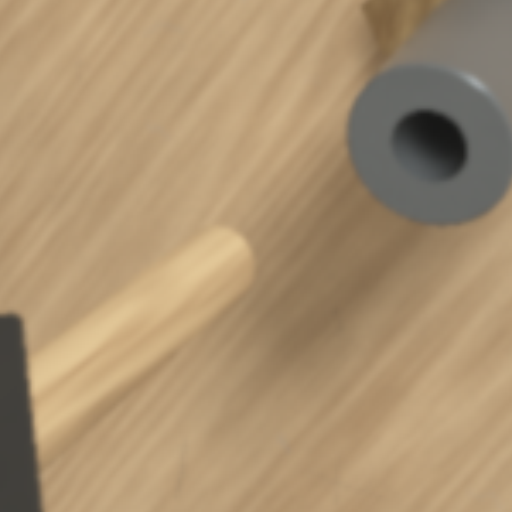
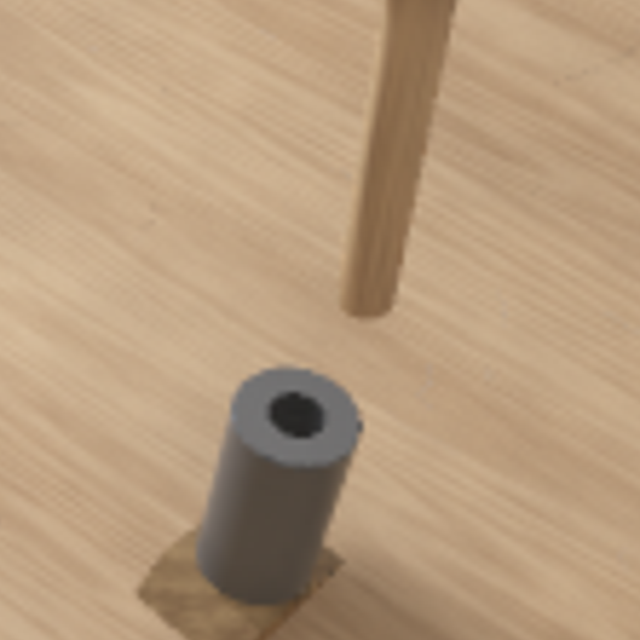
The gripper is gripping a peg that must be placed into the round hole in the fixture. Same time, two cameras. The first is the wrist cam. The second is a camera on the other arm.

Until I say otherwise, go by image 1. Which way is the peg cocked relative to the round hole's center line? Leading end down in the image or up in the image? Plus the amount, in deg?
Down, 5 degrees
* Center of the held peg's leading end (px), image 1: [219, 262]
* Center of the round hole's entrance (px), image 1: [429, 146]
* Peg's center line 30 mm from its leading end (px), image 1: [87, 370]
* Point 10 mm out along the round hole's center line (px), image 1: [407, 176]
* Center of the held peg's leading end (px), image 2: [364, 297]
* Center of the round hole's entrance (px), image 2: [297, 415]
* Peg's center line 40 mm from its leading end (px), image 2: [414, 34]
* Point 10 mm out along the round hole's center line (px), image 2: [311, 368]
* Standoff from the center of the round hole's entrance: 36.4 mm
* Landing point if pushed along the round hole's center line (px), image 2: [306, 479]
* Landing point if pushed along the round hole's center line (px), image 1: [327, 140]
